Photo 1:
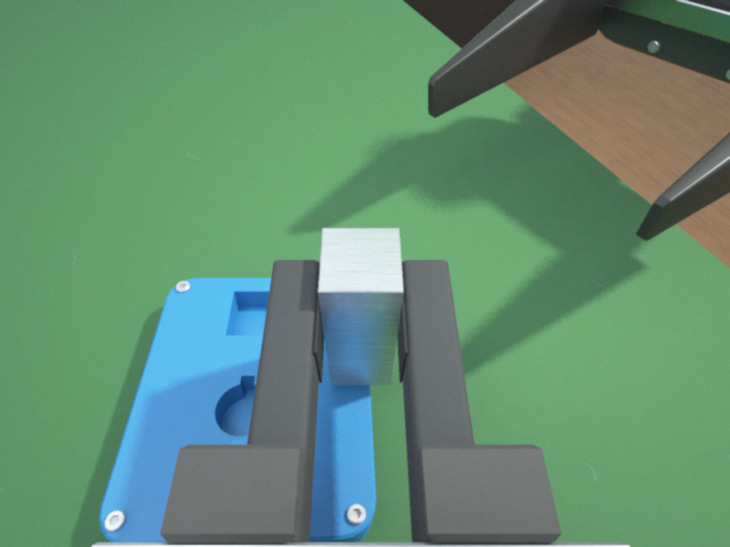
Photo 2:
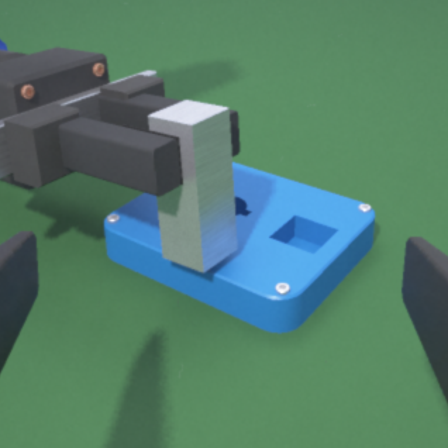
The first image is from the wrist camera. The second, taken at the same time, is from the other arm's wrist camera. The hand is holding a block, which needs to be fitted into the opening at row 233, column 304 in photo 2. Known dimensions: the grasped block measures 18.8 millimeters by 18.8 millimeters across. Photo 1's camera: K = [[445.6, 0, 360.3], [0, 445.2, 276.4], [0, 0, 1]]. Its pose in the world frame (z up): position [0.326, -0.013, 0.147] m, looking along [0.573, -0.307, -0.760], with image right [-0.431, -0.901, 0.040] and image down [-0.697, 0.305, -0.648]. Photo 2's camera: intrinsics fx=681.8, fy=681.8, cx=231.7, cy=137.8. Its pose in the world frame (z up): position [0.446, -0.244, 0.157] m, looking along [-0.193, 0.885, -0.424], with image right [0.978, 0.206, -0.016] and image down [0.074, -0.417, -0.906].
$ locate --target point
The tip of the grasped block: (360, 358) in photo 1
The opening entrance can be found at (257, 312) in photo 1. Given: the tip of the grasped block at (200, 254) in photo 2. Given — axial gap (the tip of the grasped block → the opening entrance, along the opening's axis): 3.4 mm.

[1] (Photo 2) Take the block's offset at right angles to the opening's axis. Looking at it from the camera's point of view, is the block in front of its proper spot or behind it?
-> front
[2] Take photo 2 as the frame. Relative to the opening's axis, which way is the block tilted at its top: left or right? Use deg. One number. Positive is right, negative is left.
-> -2
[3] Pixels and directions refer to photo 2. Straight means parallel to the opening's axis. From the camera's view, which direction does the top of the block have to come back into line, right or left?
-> Right
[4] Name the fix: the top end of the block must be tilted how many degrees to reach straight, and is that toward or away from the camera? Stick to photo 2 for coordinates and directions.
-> 5 degrees toward the camera
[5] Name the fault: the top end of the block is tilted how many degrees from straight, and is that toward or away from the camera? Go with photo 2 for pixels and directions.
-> 5 degrees away from the camera
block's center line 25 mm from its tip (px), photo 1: (360, 319)
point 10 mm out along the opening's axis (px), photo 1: (253, 295)
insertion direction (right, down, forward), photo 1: [-0.04, 0.65, 0.76]
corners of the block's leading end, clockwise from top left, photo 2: (162, 258), (197, 236), (237, 249), (203, 273)
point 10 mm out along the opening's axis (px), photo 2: (304, 210)
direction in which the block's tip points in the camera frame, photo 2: [0.06, 0.94, 0.35]
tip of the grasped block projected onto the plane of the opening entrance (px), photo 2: (200, 262)
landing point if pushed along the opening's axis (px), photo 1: (360, 363)
